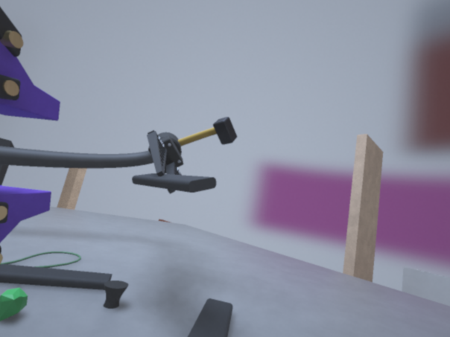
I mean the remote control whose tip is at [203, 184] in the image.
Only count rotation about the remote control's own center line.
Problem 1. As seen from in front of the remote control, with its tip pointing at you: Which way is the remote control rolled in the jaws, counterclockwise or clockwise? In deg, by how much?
Clockwise, 29.0°

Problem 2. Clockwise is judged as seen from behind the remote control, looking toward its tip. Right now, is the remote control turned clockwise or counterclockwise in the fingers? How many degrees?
Counterclockwise, 29.0°

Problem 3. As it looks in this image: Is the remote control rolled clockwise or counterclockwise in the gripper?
Clockwise

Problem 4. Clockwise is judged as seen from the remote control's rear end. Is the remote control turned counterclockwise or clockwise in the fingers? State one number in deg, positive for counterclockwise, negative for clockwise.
+29.0
